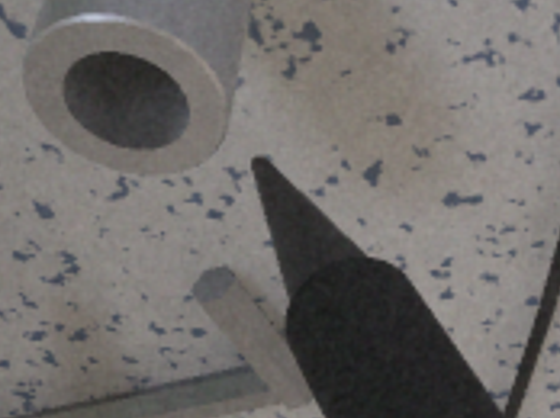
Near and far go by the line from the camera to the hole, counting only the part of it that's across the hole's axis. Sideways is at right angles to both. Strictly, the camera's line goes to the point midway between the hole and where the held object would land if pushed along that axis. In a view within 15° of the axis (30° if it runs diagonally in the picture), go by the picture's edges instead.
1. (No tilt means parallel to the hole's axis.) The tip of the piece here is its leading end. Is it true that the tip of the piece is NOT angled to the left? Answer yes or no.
no
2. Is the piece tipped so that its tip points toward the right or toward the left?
Its tip points toward the left.
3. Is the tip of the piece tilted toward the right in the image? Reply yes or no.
no
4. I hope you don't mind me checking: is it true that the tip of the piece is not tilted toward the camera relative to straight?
Yes
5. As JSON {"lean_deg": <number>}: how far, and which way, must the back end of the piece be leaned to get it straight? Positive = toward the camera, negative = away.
{"lean_deg": -24}
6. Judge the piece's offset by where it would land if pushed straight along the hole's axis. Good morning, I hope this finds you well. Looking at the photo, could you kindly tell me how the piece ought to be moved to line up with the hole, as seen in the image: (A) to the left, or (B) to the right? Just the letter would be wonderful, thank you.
A
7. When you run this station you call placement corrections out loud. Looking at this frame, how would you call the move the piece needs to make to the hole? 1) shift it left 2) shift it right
1
